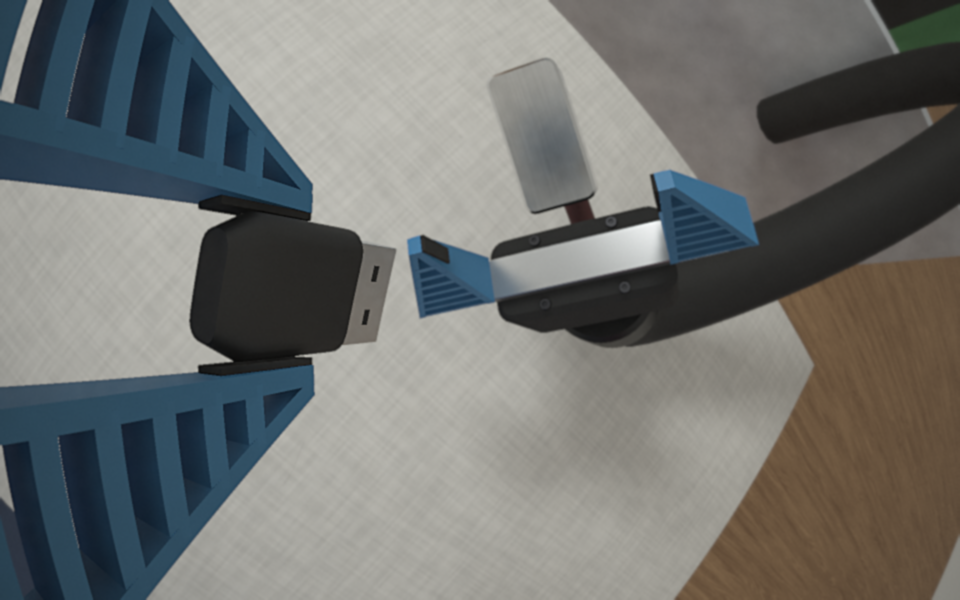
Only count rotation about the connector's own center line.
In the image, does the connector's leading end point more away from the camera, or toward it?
Away
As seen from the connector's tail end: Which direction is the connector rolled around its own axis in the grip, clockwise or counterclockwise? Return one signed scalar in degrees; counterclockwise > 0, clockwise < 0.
-17
